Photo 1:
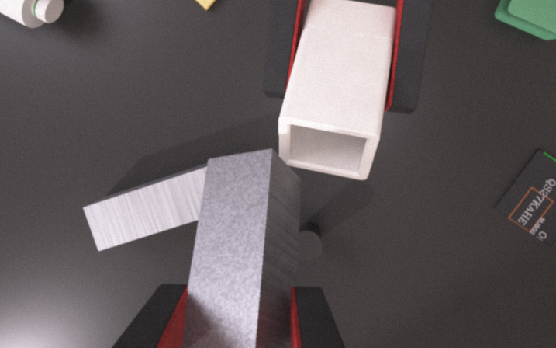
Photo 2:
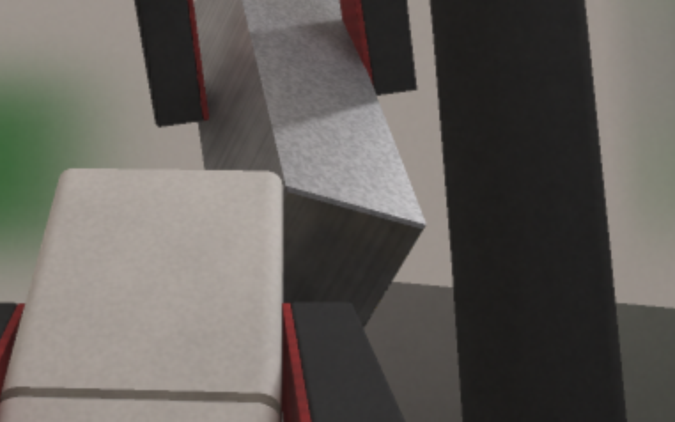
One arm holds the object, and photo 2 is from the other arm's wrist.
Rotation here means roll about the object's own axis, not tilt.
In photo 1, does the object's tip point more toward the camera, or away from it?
away

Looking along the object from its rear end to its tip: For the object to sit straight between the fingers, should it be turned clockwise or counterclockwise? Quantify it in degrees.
clockwise, 26°
